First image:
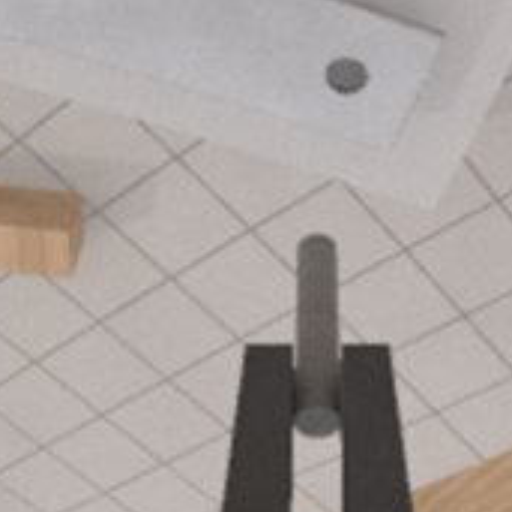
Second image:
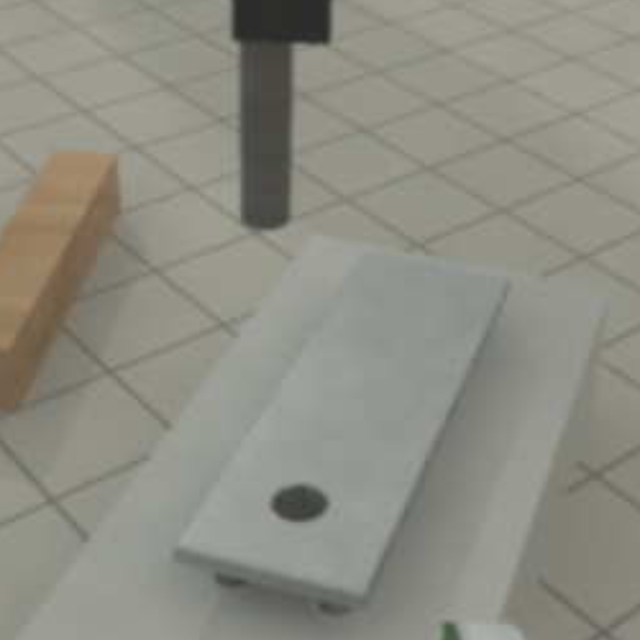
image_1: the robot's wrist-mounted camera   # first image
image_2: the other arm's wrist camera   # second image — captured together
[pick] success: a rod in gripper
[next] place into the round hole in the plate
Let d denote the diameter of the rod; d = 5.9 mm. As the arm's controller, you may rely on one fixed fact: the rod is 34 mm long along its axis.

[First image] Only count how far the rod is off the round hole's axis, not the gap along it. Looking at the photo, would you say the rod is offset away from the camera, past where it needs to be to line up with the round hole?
Yes
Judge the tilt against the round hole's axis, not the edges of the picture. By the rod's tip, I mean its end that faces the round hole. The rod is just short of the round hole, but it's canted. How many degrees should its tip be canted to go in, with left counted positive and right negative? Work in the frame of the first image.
-3°
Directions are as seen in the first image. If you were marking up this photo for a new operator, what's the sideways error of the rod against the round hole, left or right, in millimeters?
Left, 2.7 mm
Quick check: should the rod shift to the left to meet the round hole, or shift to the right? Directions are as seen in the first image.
It should shift to the right.
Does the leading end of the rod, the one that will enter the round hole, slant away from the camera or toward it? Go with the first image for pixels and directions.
away
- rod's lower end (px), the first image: [317, 249]
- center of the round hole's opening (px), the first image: [346, 77]
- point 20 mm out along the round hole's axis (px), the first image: [342, 143]
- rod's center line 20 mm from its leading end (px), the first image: [317, 344]
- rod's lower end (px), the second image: [265, 216]
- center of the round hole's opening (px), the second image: [299, 501]
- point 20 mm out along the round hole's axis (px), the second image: [298, 378]
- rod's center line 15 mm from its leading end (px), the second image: [266, 103]
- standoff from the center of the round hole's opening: 41.4 mm
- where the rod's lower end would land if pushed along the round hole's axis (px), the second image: [271, 486]
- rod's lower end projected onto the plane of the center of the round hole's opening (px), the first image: [329, 96]
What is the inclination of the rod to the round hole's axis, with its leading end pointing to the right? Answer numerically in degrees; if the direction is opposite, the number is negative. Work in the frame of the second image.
-1
